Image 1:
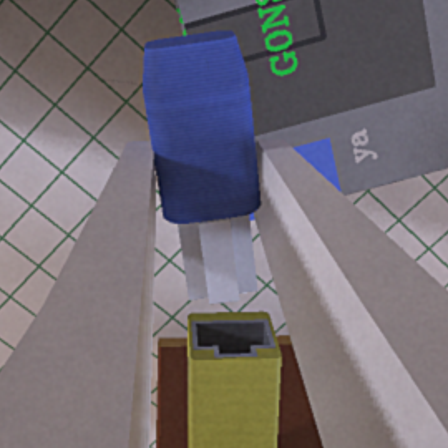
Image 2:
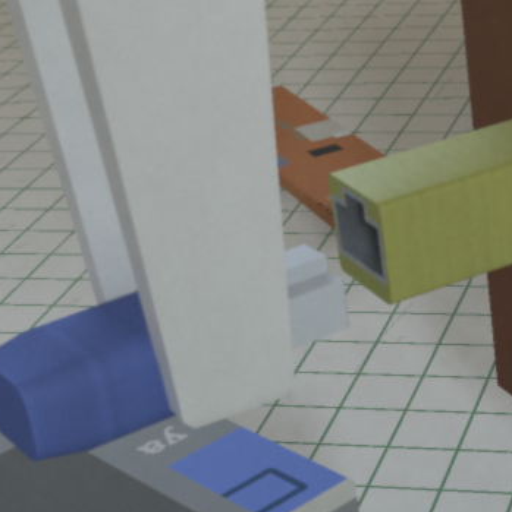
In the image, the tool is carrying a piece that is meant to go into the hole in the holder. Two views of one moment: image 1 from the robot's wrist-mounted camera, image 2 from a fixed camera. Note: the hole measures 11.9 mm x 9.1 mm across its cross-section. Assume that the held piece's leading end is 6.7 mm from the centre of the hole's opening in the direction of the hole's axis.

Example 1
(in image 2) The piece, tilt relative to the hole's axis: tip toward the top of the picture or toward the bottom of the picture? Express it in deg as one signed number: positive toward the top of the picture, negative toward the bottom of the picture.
2
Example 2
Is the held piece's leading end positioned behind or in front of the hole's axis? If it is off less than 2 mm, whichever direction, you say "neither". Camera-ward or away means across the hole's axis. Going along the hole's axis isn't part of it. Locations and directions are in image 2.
neither
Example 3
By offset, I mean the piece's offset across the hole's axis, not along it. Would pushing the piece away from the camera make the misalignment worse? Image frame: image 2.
Yes
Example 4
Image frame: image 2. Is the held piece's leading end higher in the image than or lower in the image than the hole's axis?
Lower
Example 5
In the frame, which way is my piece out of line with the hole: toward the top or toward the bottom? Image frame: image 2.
bottom
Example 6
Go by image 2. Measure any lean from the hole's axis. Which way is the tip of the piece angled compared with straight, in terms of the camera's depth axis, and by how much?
Away from the camera, 7°
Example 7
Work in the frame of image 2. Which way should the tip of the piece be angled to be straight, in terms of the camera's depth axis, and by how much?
Toward the camera, 7°
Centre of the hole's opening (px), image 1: (232, 334)
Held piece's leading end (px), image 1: (221, 286)
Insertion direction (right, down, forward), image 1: [0.01, 0.95, 0.31]
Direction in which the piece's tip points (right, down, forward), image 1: [0.14, 0.94, 0.33]
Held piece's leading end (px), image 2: (321, 288)
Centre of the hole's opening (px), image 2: (359, 238)
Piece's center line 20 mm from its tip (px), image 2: (182, 342)
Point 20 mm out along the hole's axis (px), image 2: (213, 284)
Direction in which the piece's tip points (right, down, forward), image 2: [0.79, -0.34, 0.51]
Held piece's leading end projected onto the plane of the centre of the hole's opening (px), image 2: (368, 273)
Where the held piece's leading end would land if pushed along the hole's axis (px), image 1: (221, 320)
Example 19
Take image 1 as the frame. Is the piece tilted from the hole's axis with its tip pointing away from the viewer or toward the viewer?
Away
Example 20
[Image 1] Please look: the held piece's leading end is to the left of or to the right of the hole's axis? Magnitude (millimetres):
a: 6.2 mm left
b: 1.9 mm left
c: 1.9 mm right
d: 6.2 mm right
b
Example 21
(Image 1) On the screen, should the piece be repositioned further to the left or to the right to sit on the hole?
It should be repositioned further to the right.
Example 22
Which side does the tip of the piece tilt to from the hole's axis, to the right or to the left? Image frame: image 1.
Right
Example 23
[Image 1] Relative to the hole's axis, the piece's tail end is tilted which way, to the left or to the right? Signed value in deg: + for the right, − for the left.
-7
